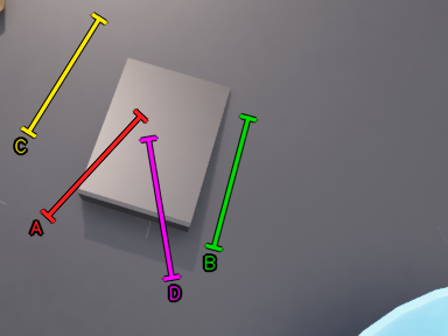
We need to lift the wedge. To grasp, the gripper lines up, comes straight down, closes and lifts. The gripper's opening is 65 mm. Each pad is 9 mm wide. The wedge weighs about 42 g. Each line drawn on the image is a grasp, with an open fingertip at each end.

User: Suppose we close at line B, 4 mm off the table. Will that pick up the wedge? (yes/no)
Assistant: no
